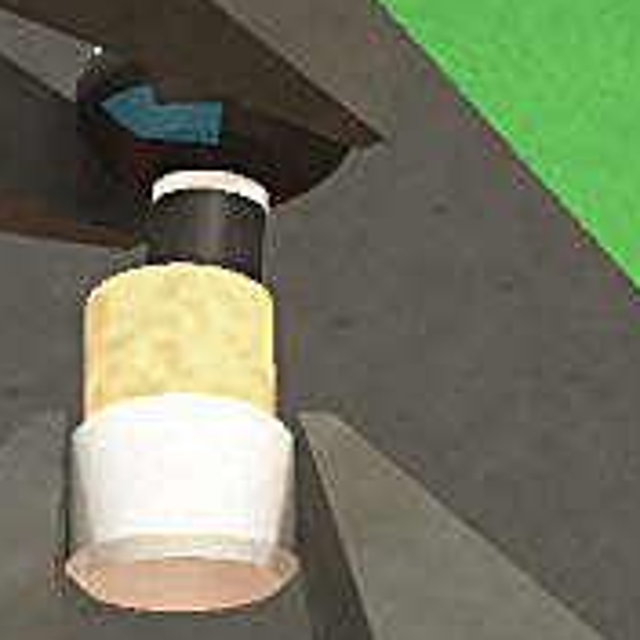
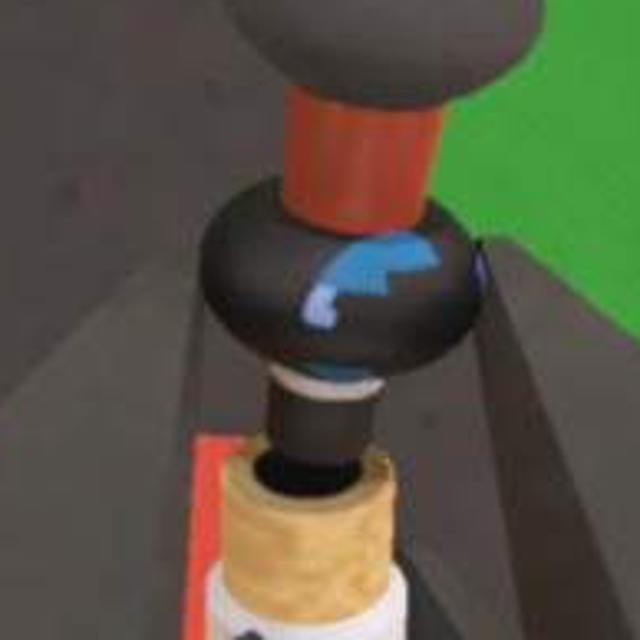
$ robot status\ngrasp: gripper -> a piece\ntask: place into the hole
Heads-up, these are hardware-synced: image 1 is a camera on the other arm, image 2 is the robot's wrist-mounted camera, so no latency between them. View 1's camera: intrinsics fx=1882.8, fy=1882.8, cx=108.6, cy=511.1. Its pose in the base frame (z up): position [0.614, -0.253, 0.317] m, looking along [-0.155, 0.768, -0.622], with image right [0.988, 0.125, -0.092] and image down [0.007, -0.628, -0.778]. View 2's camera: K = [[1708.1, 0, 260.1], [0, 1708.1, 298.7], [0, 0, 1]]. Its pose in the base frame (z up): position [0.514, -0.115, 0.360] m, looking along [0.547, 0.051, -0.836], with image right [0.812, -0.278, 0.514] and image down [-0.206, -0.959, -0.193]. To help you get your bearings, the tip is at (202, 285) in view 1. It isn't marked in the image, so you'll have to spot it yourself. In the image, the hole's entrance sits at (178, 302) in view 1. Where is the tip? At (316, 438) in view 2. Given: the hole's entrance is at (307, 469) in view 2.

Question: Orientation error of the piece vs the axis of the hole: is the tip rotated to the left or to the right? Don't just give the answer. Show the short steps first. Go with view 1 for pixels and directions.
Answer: Tip at (202, 285)
10 mm back along its center line: (212, 174)
If it were straight, that would be at (200, 177)
The difference has a component of 11.5 px to the right
At about 11.93 px/mm, that's 11.5 / 11.93 = 1.0 mm
Its tail end leans asin(1.0 / 10) = 6° that way, so its tip points to the left
Answer: left
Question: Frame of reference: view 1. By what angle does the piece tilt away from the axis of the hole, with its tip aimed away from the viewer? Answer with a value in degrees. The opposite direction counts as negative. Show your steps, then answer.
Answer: Tip at (202, 285)
10 mm back along its center line: (212, 174)
If it were straight, that would be at (200, 177)
The difference has a component of 3.7 px toward the viewer
At about 5.75 px/mm, that's 3.7 / 5.75 = 0.6 mm
Its tail end leans asin(0.6 / 10) = 3° that way, so its tip points away from the viewer
Answer: 3
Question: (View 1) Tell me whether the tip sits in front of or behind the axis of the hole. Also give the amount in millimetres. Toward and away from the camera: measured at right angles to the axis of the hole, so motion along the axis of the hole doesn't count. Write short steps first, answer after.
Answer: View 1: tip at (202, 285), hole at (178, 302)
View 2: tip at (316, 438), hole at (307, 469)
Let g be the gap along the axis, d the offset away from view 1's camera, and s the offset to the right in view 1
s ≈ 2.0 mm
In view 1 it looks 1.4 mm out along the axis: 0.91 g - 0.42 d = 1.4
In view 2 it looks 2.8 mm out along the axis: 0.85 g + 0.39 d + 0.36 s = 2.8
Solving: g = 2.0 mm, d = 1.0 mm
Answer: 1.0 mm behind
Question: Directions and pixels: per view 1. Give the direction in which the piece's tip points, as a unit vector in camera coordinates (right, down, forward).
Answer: [-0.09, 0.96, -0.25]
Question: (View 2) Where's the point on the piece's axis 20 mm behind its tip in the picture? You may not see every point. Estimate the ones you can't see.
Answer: (347, 230)
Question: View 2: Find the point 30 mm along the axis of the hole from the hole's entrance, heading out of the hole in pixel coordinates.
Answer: (312, 148)
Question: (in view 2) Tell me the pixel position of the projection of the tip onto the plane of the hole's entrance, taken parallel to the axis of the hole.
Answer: (315, 457)
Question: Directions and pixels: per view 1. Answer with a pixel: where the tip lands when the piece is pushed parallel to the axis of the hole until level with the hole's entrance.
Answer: (202, 307)
